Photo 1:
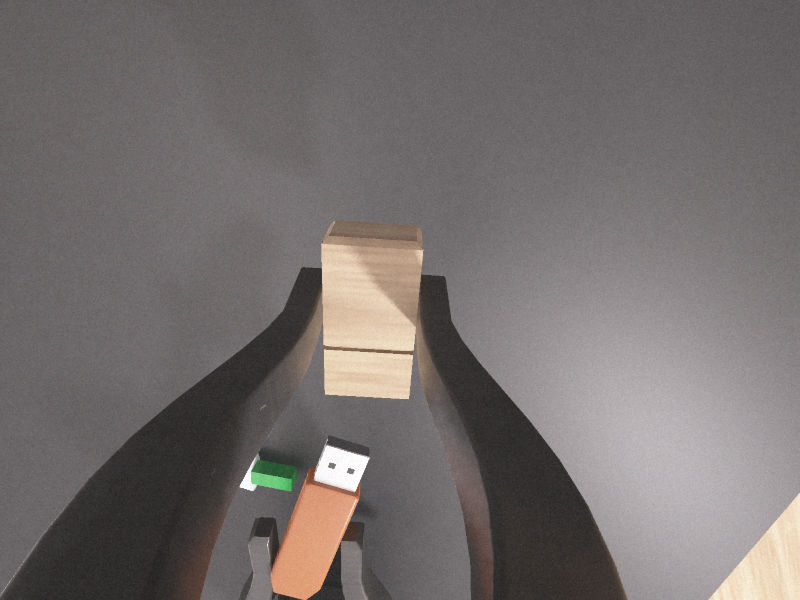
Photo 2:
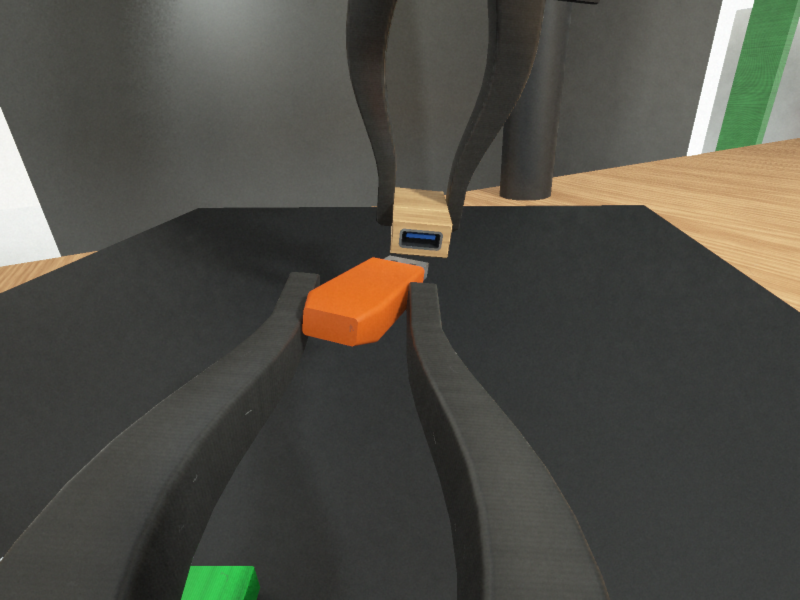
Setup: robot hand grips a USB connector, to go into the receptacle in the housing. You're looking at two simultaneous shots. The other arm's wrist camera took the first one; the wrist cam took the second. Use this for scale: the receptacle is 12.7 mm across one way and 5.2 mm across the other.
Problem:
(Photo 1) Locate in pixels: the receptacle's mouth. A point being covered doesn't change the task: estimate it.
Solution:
(368, 381)

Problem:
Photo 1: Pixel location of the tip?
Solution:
(349, 446)

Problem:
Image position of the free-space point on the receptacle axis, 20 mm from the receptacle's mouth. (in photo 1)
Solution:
(366, 440)

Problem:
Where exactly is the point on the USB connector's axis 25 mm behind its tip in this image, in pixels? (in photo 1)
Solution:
(320, 517)

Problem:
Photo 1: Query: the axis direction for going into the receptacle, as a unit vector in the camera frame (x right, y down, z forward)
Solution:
[0.06, -0.88, -0.48]

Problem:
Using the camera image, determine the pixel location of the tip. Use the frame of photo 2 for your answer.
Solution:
(407, 266)

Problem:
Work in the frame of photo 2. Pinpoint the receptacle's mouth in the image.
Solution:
(420, 239)

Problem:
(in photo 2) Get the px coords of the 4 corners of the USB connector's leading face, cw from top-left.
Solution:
(389, 255), (429, 262), (426, 277), (387, 270)

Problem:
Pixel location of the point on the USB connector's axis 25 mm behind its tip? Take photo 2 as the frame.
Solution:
(379, 288)

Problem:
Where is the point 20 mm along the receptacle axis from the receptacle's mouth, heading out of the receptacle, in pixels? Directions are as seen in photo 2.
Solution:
(423, 266)

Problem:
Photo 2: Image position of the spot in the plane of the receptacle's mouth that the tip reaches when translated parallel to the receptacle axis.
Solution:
(407, 237)

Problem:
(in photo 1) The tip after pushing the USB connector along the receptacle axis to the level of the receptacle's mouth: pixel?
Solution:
(349, 381)

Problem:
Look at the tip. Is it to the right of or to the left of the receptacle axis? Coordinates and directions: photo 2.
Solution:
left

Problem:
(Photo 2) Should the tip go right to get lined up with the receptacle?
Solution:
yes

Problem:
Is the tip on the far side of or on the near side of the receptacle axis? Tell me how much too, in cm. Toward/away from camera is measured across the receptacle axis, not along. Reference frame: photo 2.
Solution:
near side, 0.1 cm

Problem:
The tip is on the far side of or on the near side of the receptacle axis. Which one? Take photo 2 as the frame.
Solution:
near side

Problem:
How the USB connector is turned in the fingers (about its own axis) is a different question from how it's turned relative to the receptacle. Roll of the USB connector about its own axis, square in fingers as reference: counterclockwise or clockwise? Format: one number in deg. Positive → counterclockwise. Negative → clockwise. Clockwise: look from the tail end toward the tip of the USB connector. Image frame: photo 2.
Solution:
-2

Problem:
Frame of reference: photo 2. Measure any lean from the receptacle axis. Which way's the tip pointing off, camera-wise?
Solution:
Away from the camera.

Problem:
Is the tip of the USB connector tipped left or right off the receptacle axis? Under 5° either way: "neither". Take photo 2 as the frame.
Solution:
right

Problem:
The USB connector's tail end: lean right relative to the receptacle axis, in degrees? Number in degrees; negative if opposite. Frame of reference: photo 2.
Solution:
-15

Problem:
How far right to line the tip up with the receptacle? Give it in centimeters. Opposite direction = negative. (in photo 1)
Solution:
+0.5

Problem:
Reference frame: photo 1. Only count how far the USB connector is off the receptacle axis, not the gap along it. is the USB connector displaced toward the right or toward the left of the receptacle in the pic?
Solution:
toward the left
